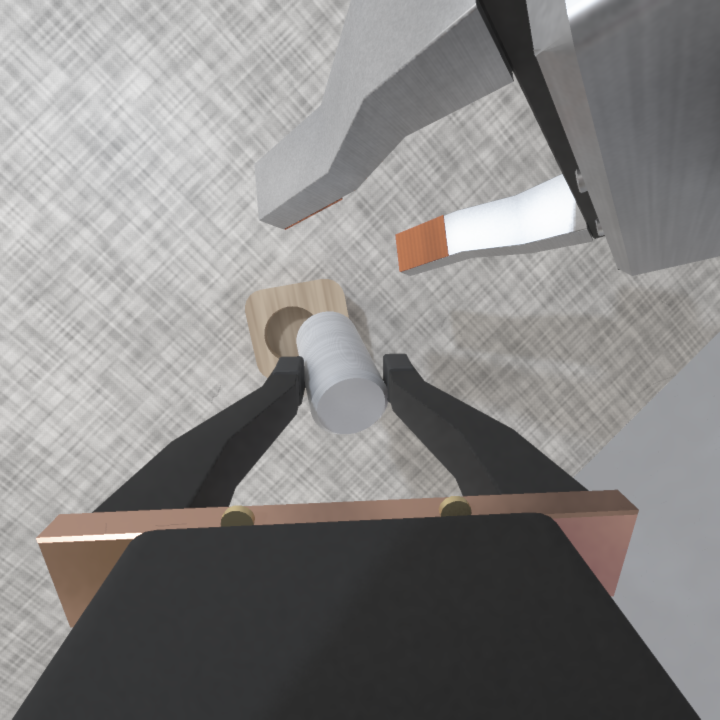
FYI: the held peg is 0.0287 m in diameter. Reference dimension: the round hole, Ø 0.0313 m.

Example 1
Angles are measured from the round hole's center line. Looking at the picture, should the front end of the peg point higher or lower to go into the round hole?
lower
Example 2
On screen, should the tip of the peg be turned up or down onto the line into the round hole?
down
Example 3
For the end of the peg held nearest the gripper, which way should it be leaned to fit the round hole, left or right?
left
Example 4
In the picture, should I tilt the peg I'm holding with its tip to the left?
No
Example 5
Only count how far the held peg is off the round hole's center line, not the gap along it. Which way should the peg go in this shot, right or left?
It should go left.
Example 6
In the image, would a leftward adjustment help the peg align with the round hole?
Yes
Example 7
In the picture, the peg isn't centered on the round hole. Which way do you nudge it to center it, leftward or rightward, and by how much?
Leftward, 17.5 mm
